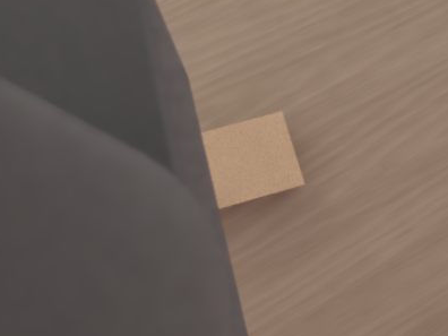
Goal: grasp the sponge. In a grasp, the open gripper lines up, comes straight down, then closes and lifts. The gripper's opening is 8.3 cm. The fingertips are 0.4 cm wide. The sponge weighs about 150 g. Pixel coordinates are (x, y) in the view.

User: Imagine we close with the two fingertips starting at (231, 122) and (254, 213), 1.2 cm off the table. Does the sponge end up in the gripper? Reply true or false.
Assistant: true
